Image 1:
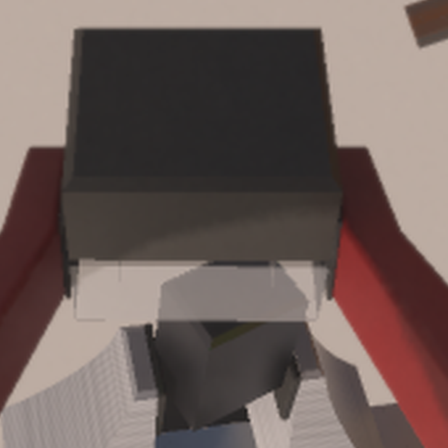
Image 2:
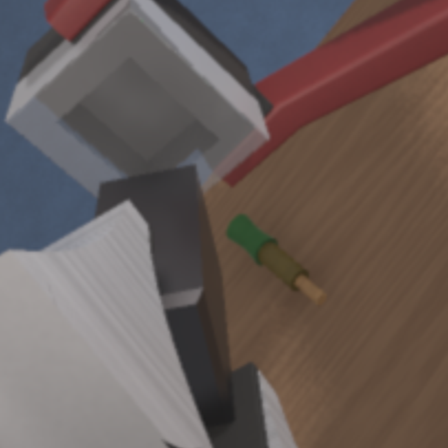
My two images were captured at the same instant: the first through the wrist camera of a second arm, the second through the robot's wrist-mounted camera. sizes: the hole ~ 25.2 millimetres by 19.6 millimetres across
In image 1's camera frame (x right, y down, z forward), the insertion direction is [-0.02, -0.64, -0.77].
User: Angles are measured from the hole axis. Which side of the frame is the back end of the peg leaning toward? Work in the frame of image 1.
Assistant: Left
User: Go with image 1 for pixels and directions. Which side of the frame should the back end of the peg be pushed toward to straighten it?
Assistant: Right
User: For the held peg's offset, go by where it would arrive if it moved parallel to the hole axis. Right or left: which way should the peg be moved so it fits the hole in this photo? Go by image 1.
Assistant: left
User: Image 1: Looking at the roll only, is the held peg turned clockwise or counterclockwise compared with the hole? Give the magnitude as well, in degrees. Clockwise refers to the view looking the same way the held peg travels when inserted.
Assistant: clockwise, 31°
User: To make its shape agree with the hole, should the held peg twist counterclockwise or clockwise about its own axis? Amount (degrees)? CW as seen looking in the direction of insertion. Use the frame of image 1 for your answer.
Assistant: counterclockwise, 31°
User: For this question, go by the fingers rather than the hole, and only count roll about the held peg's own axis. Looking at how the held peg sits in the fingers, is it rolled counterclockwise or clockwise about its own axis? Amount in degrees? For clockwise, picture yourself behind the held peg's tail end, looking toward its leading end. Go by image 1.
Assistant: clockwise, 21°
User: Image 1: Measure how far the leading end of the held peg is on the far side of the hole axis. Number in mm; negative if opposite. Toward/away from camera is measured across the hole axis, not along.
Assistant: 3
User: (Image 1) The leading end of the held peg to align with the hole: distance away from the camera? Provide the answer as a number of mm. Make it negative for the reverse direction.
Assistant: -3
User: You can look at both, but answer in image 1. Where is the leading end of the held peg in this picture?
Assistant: (236, 288)
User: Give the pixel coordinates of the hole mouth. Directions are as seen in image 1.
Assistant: (194, 239)
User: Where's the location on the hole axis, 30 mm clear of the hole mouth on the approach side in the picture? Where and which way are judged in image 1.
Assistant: (191, 333)
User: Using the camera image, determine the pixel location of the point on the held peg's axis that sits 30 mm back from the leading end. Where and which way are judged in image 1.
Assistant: (218, 371)
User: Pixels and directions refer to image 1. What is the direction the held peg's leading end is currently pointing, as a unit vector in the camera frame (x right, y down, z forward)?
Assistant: [0.05, -0.64, -0.77]
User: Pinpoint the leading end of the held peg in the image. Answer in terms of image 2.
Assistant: (162, 224)
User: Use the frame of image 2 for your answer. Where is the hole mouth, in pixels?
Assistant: (139, 131)
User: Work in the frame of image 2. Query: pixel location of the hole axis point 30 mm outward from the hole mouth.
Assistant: (140, 231)
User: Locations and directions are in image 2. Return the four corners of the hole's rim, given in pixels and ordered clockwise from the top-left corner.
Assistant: (56, 122), (129, 56), (220, 140), (148, 201)
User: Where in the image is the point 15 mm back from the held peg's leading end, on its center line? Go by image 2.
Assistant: (161, 282)
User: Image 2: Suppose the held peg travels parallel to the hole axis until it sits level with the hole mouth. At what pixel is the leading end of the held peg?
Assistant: (159, 165)
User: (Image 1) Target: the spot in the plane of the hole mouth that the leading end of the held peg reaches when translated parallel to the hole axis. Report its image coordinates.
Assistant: (241, 227)
